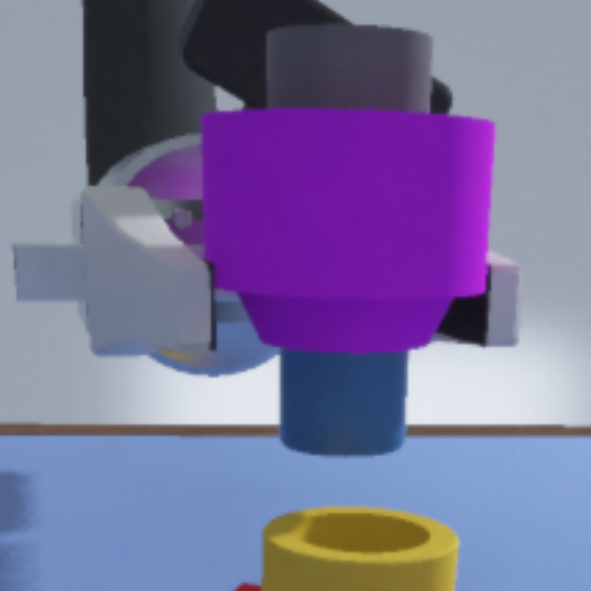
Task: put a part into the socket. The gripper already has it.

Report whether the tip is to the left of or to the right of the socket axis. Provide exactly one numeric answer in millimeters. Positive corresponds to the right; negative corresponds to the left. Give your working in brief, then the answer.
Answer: Tip at (342,443), socket at (360,531)
Gap along the axis ≈ 11.5 mm
Pushed straight in, it lands at (339,502)
Its miss has a component of 22.0 px to the left
Scale that way ≈ 5.43 px/mm
Offset = 22.0 / 5.43 = 4.1 mm
Answer: -4.1
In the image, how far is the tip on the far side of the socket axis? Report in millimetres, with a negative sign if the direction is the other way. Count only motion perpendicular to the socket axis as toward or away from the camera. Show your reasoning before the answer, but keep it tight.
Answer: Tip at (342,443), socket at (360,531)
Gap along the axis ≈ 11.5 mm
Pushed straight in, it lands at (339,502)
Its miss has a component of 27.9 px further from the camera
Scale that way ≈ 1.47 px/mm
Offset = 27.9 / 1.47 = 19.0 mm
Answer: 19.0
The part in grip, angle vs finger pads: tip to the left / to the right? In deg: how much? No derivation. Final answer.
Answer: 0°
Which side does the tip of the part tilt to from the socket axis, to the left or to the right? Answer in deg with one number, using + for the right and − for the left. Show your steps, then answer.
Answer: Tip at (342,443)
50 mm back along its center line: (347,157)
If it were straight, that would be at (353,157)
The difference has a component of 6.1 px to the left
At about 5.79 px/mm, that's 6.1 / 5.79 = 1.1 mm
Its tail end leans asin(1.1 / 50) = 1° that way, so its tip points to the right
Answer: 1
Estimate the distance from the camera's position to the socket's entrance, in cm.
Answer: 18.8 cm
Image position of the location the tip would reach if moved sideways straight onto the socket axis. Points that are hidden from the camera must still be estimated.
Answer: (363,467)
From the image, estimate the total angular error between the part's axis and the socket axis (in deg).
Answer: 1
